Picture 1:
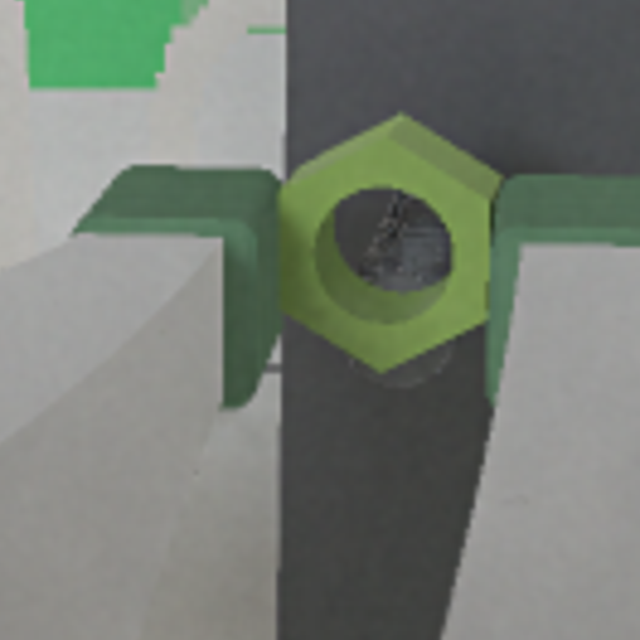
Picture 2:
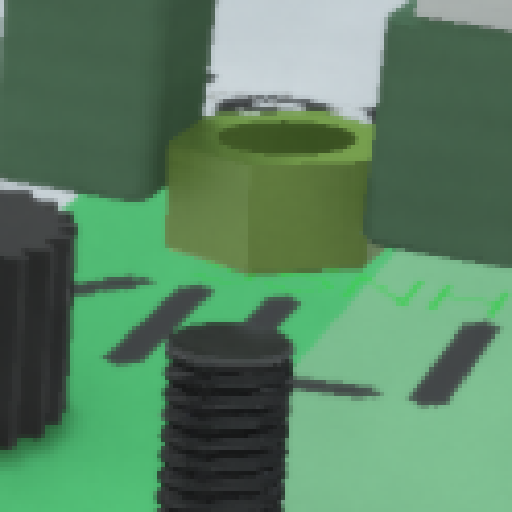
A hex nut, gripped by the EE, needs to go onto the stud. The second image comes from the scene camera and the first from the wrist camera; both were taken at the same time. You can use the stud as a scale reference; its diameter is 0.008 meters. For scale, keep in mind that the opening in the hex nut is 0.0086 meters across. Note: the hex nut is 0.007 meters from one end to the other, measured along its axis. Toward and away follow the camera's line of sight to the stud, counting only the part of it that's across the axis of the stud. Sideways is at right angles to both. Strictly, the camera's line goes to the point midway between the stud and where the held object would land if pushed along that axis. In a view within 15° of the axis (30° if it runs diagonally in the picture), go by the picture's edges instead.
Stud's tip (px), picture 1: (396, 330)
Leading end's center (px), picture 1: (400, 226)
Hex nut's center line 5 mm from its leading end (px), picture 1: (388, 247)
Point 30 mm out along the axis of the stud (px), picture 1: (333, 493)
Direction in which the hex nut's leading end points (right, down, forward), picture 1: [0.05, -0.17, 0.98]
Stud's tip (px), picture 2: (230, 340)
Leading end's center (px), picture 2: (284, 244)
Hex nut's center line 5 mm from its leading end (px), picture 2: (286, 166)
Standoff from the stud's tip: 4 mm
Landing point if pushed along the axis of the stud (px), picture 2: (279, 305)
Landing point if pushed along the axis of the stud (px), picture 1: (407, 211)
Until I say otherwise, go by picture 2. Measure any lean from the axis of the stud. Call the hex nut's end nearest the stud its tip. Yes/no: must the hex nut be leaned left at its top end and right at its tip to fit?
no
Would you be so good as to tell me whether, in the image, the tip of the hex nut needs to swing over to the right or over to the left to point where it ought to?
It needs to swing 2° over to the left.
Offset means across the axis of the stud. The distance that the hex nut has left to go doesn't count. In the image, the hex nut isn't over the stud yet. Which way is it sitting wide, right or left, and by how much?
Right, 3 mm
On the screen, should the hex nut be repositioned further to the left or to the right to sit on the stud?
It should be repositioned further to the left.
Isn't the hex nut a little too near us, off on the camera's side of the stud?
No
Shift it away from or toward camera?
Toward
